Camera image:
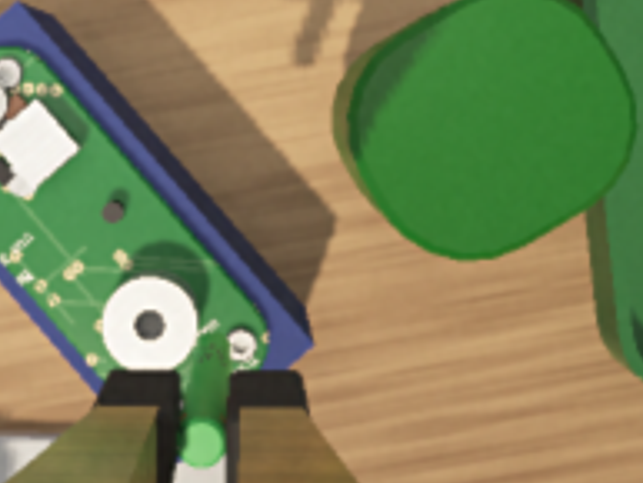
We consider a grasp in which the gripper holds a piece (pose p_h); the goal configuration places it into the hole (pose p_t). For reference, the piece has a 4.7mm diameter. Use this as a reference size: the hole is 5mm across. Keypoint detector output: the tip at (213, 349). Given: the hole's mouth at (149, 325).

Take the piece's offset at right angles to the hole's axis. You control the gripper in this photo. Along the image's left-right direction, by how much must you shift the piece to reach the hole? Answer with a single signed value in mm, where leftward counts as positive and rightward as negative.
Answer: +10.8 mm
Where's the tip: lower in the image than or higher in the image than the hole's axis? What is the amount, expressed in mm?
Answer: higher, 3.2 mm
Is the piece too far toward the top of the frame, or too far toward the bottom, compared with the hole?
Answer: Too far toward the top
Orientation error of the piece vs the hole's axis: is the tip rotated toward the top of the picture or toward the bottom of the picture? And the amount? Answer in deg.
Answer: up, 1 degree
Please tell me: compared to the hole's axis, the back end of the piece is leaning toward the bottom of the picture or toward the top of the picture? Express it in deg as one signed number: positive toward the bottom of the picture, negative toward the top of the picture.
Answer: 1
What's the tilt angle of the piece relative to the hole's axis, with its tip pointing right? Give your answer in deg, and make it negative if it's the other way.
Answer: 0
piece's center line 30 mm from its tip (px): (202, 432)
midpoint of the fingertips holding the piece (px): (204, 410)
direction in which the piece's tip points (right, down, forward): [0.00, 0.01, 1.00]
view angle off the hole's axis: 14 degrees
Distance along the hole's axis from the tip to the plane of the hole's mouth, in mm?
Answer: Hard to tell from nearly end-on: roughly 20 to 37 mm. A side view would help.
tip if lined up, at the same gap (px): (127, 374)
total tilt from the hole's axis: 1 degree
